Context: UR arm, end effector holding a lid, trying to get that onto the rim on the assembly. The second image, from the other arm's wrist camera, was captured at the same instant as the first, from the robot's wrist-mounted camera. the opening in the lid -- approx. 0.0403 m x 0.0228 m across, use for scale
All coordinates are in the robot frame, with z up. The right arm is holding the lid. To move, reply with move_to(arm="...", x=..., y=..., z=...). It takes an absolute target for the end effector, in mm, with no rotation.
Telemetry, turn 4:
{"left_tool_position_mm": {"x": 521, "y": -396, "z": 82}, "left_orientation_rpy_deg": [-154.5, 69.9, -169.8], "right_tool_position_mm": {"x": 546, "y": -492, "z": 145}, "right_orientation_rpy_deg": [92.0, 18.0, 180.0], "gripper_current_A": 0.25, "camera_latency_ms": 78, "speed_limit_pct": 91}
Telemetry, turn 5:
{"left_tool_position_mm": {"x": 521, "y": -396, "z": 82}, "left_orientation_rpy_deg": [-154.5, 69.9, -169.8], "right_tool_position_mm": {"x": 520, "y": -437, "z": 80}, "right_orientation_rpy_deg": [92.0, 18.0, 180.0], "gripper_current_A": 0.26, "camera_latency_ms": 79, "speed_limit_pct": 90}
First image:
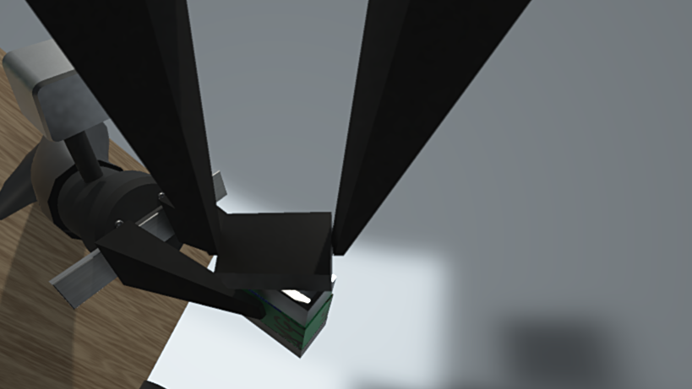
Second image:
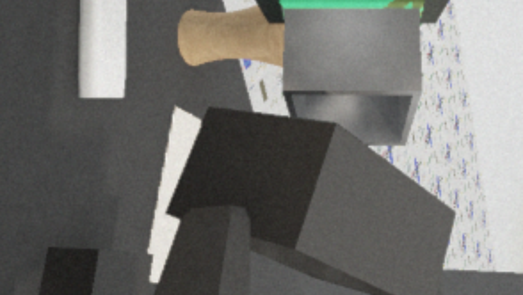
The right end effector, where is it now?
{"x": 520, "y": -437, "z": 80}
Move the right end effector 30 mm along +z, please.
move_to(arm="right", x=520, y=-437, z=110)
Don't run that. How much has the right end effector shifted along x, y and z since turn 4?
{"x": -26, "y": 55, "z": -65}
